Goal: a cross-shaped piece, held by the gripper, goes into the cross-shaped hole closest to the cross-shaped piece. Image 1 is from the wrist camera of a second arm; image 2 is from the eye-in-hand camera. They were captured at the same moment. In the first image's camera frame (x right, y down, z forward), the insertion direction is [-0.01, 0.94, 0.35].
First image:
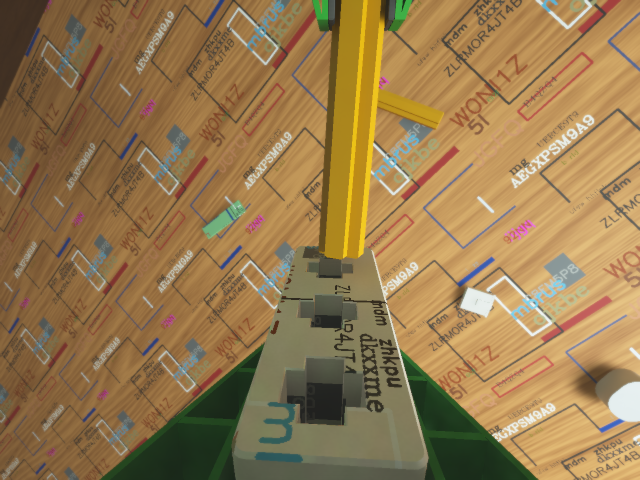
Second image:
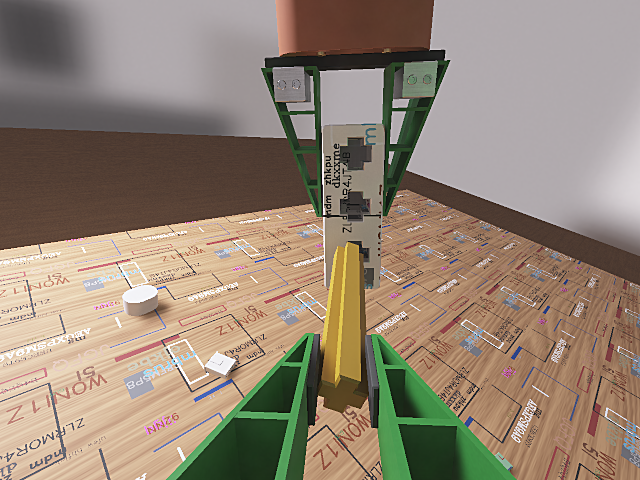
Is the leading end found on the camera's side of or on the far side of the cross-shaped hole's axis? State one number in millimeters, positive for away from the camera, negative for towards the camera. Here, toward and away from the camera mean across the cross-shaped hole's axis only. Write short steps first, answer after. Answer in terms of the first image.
The first image: leading end at (340, 254), cross-shaped hole at (330, 267)
The second image: leading end at (348, 254), cross-shaped hole at (354, 255)
Let g be the gap along the axis, d the offset away from the first image's camera, and s the offset to the right in the first image
s ≈ 4.0 mm
In the first image it looks 5.0 mm out along the axis: 0.9 g + 0.43 d - 0.01 s = 5.0
In the second image it looks -1.1 mm out along the axis: 0.32 g + 0.94 d - 0.12 s = -1.1
Solving: g = 7.1 mm, d = -3.1 mm
Answer: -3.1
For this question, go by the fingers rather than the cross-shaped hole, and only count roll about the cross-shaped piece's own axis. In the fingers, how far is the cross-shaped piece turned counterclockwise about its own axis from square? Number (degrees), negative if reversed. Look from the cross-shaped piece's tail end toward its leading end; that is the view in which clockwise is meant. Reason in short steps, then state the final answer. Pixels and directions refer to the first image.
Across its leading end, its midline runs from (323, 251) to (358, 257)
Square in the fingers, that would run from (322, 253) to (359, 255)
So it's rolled about 20° clockwise
Answer: -20
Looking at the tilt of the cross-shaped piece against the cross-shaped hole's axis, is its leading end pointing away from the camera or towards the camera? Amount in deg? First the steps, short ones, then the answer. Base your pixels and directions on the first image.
If it were straight, the cross-shaped piece would be seen about 67° from end-on
It's seen about 76° from end-on
Its tail end leans 76 - 67 = 9° away from the camera, so its leading end points towards the camera
Answer: Towards, 9°
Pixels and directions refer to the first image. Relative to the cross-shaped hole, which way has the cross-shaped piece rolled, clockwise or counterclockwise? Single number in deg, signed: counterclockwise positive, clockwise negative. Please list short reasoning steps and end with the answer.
Across its leading end, its midline runs from (323, 251) to (358, 257)
Matched to the cross-shaped hole, that would run from (322, 253) to (359, 255)
So it's rolled about 20° clockwise
Answer: -20
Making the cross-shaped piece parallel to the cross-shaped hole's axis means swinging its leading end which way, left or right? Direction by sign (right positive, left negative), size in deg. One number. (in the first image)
2
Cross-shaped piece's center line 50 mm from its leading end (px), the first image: (351, 116)
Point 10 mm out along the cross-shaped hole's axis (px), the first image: (330, 243)
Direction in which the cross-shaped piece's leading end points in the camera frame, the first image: [-0.06, 0.98, 0.21]
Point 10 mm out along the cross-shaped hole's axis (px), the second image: (355, 260)
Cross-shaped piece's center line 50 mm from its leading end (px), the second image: (346, 304)
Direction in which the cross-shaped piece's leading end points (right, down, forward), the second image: [0.11, -0.42, 0.90]
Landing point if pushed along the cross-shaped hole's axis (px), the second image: (348, 250)
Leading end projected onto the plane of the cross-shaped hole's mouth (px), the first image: (340, 270)
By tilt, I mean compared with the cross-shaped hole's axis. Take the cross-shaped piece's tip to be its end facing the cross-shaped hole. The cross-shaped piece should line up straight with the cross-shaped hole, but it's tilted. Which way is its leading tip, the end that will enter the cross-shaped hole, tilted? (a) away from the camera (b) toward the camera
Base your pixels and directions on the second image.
b
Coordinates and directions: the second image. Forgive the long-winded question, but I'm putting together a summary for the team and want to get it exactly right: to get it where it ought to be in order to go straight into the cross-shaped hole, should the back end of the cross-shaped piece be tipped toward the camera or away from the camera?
Toward
